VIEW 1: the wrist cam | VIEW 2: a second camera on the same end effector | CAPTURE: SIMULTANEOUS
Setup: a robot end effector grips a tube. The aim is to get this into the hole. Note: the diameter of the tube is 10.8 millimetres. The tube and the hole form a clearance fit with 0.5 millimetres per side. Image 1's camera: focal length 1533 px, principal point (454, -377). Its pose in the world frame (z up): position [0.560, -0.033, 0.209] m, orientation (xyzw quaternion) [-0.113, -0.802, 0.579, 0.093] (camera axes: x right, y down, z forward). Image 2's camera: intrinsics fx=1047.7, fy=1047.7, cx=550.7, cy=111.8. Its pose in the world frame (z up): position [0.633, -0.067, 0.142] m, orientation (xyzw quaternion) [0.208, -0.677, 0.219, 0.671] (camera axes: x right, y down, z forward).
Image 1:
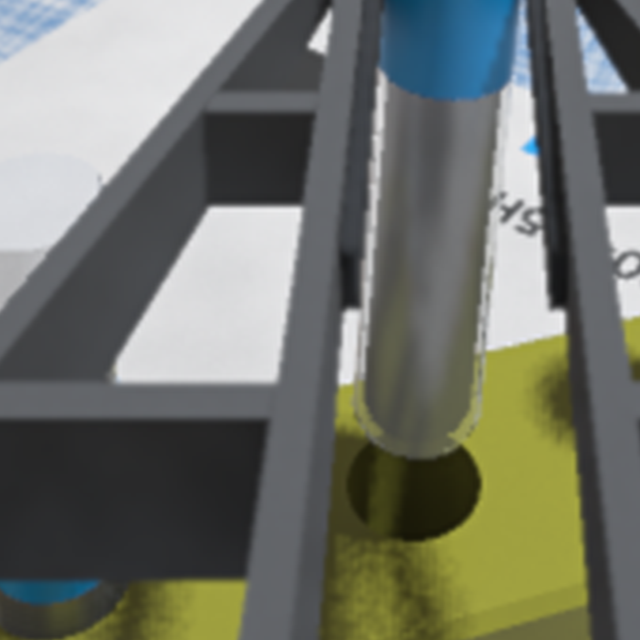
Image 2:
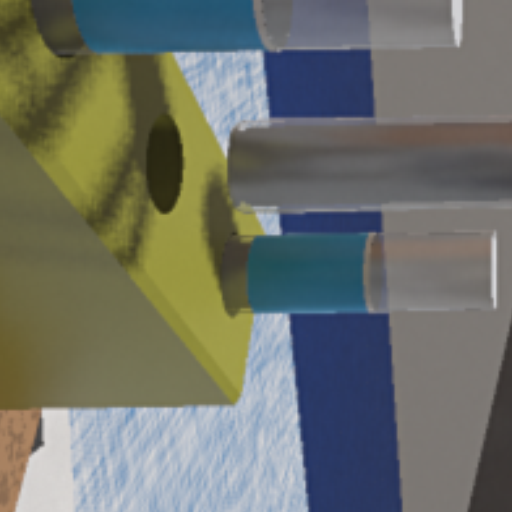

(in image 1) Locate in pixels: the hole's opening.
(414, 482)
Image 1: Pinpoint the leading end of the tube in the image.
(415, 413)
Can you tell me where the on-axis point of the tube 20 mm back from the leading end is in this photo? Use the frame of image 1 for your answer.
(433, 206)
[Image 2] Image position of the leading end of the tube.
(236, 166)
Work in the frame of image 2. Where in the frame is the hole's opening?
(165, 163)
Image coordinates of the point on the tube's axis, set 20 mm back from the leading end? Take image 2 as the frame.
(411, 163)
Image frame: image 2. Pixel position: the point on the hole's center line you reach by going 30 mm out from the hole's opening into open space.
(424, 158)
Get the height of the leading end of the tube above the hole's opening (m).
0.008
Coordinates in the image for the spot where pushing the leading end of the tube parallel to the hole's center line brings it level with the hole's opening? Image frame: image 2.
(164, 168)
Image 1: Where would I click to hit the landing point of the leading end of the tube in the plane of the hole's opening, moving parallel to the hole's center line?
(414, 489)
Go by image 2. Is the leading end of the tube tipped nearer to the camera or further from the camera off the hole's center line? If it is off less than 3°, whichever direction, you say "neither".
Nearer
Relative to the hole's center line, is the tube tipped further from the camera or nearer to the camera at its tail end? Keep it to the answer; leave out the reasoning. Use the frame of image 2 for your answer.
Further
